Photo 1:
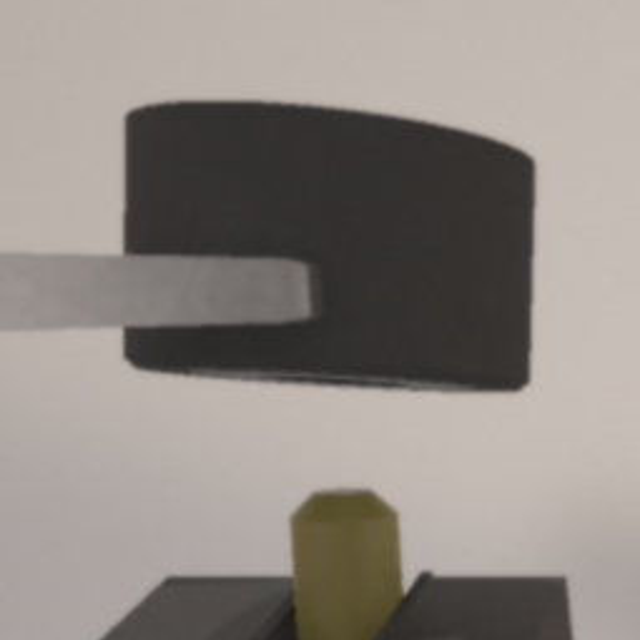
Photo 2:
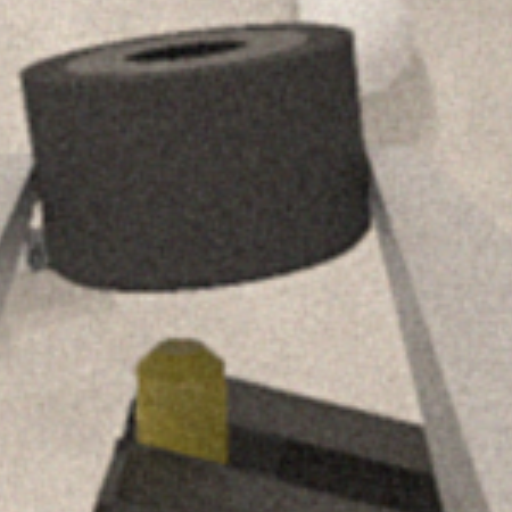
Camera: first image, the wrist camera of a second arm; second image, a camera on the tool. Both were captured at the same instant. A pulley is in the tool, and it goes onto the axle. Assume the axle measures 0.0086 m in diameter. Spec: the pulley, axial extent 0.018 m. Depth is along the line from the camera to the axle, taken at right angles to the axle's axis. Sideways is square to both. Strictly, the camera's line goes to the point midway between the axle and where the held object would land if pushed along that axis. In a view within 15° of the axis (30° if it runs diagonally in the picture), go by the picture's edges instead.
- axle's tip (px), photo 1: (342, 491)
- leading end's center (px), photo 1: (335, 381)
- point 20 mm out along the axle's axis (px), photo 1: (325, 244)
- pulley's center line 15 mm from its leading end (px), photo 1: (338, 190)
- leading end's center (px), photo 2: (210, 249)
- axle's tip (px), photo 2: (179, 345)
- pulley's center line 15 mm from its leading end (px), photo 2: (190, 89)
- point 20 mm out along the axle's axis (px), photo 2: (173, 138)
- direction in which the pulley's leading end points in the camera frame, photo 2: [0.12, 0.95, 0.29]
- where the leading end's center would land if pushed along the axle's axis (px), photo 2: (212, 341)
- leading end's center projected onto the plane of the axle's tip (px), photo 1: (343, 495)
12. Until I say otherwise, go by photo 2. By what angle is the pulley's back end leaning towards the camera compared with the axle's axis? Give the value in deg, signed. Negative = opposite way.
-4
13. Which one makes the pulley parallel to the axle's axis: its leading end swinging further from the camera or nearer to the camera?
further
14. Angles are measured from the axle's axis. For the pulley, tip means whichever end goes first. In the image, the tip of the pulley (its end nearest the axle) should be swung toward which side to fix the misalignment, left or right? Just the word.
left
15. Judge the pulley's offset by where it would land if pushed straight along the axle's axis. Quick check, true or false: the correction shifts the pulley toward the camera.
True
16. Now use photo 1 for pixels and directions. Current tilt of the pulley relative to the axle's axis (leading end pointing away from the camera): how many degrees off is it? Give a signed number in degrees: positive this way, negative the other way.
-5
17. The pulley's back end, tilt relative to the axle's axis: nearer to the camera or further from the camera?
further
